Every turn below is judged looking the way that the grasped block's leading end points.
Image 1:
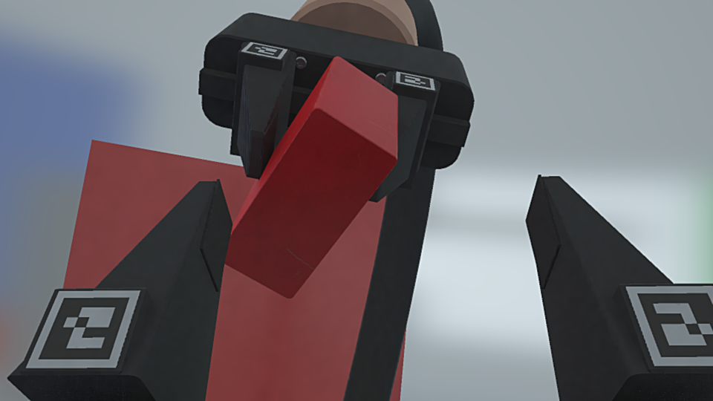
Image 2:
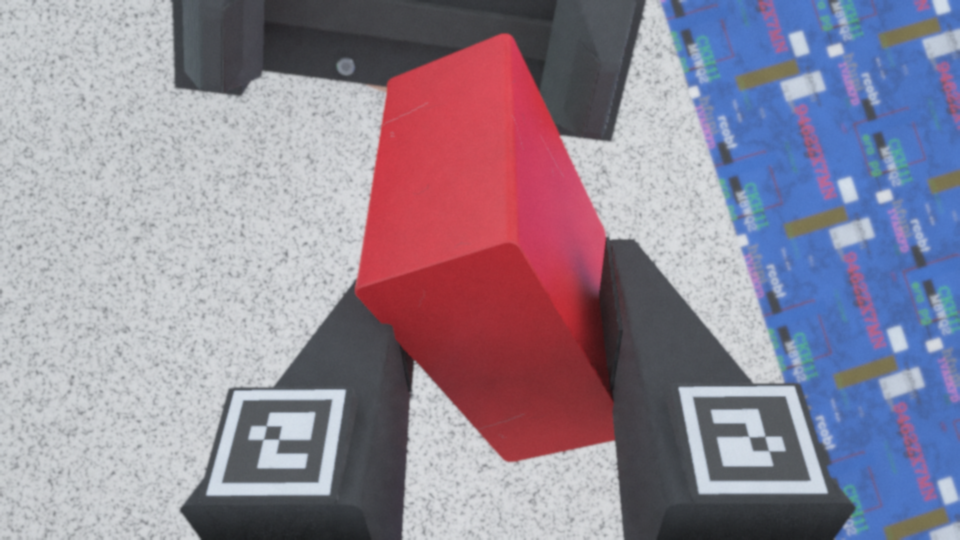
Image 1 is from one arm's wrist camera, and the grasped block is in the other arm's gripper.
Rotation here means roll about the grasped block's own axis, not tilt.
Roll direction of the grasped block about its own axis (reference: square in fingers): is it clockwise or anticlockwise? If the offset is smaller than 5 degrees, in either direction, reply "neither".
Anticlockwise
